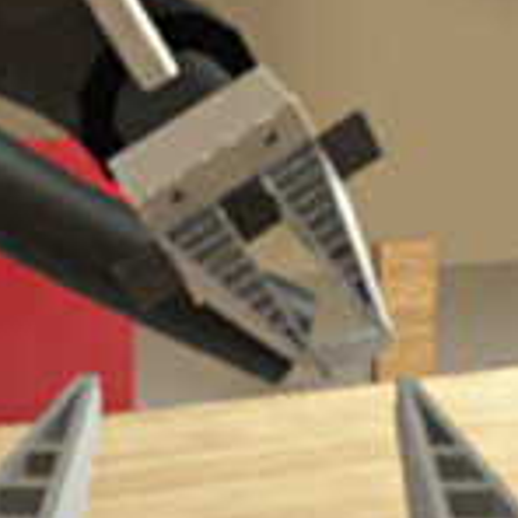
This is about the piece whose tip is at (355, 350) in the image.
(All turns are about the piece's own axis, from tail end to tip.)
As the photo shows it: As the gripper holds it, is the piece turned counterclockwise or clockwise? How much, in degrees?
Clockwise, 15°
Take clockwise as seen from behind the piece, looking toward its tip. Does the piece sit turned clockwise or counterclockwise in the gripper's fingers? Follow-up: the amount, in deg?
Counterclockwise, 15°
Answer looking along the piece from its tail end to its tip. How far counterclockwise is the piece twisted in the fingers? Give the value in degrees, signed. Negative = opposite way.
15
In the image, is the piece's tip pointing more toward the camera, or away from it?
Toward
